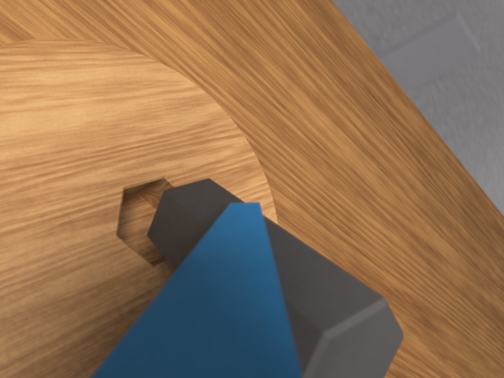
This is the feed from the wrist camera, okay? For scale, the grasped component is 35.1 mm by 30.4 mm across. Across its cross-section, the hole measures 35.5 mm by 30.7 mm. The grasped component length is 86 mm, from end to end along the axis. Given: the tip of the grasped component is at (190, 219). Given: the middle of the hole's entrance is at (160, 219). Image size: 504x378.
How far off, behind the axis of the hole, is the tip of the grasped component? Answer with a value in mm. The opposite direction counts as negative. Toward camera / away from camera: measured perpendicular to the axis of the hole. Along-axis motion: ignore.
5.8
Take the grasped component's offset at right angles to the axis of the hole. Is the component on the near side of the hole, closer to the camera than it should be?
No
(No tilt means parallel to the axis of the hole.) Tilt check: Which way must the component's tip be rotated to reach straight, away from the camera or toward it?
The tip must be rotated 17° toward the camera.
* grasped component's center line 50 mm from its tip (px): (263, 286)
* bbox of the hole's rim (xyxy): [119, 178, 196, 263]
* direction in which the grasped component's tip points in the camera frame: [-0.57, -0.34, 0.75]
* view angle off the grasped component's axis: 34°
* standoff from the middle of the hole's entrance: 10.7 mm
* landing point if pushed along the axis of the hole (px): (176, 224)
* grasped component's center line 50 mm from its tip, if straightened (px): (280, 186)
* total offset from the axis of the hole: 7.1 mm
